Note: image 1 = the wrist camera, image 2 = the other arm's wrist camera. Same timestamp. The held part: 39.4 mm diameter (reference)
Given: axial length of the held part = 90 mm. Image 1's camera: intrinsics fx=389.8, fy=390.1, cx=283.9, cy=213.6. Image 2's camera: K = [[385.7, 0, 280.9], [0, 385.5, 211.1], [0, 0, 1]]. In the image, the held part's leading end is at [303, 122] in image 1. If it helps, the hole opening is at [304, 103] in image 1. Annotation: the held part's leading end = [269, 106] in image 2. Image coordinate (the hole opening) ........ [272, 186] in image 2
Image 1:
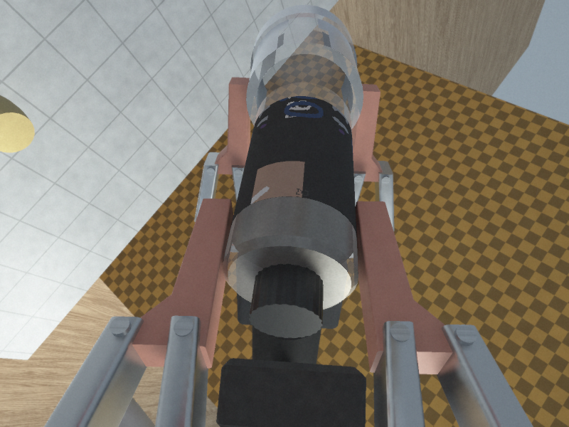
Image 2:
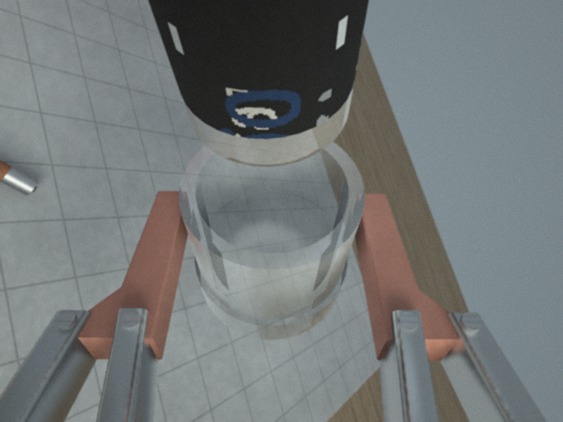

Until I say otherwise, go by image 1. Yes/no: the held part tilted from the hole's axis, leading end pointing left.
no

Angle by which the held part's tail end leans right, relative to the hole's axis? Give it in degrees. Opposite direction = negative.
-4

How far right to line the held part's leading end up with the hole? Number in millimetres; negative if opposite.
0.6

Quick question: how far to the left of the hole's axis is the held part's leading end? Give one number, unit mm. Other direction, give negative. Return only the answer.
0.6
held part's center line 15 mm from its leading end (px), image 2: [265, 57]
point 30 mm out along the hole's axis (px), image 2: [273, 106]
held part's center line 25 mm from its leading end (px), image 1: [299, 162]
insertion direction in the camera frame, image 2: [-0.03, 0.58, 0.82]

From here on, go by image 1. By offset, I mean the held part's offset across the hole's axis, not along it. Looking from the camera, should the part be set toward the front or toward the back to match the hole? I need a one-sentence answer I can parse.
It should be set toward the back.

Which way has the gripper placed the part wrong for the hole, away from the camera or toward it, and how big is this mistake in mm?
Toward the camera, 4.1 mm.
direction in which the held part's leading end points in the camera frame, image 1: [0.09, -0.75, 0.66]

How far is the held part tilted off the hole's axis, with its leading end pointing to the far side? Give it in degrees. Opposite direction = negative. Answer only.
-7

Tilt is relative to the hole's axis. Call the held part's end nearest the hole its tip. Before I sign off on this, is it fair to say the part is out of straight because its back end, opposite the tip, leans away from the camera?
Yes
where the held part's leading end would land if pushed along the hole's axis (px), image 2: [269, 176]
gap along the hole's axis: 26.6 mm
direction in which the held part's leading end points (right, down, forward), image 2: [0.03, 0.48, 0.88]
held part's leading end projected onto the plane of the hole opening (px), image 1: [302, 94]
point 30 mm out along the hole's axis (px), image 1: [305, 135]

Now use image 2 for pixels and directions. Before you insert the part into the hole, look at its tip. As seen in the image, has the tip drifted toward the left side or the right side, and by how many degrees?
The right side, 3 degrees

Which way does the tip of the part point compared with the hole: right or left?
Right
